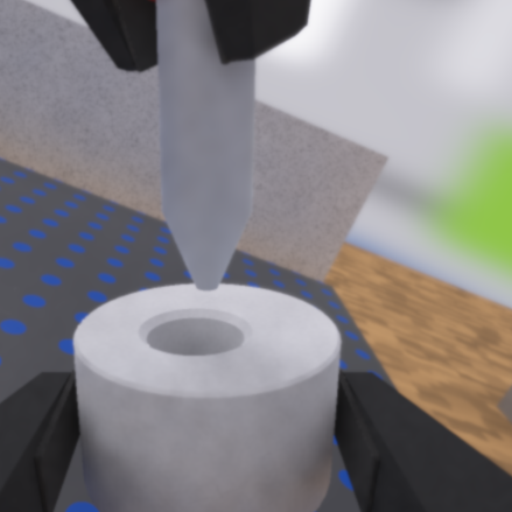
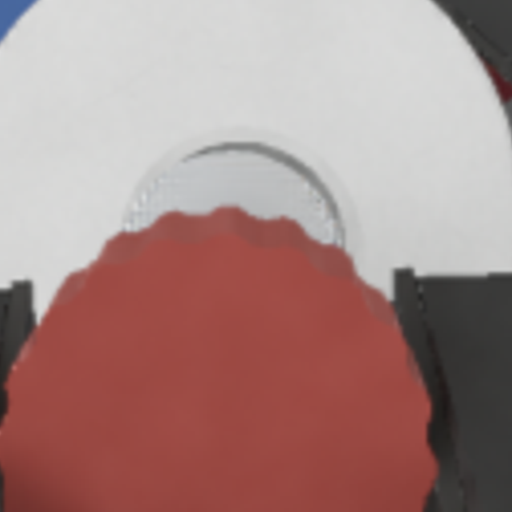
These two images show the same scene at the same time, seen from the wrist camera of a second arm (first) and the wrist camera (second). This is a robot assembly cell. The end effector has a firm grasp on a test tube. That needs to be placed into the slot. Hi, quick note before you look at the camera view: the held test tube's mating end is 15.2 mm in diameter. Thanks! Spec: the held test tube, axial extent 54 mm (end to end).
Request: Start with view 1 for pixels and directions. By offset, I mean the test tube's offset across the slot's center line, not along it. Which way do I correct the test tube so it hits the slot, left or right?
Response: left

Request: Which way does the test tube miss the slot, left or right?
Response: right

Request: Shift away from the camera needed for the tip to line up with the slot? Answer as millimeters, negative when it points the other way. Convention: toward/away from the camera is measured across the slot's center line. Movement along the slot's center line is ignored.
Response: -2.4
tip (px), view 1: (207, 287)
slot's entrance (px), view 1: (195, 329)
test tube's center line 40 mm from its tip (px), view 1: (206, 39)
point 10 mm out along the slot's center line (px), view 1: (195, 274)
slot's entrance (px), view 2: (240, 250)
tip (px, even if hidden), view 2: (233, 227)
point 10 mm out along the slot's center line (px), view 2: (239, 277)
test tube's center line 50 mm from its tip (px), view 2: (217, 432)
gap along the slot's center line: 6.9 mm
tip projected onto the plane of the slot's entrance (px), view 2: (234, 211)
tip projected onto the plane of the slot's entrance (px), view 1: (207, 323)
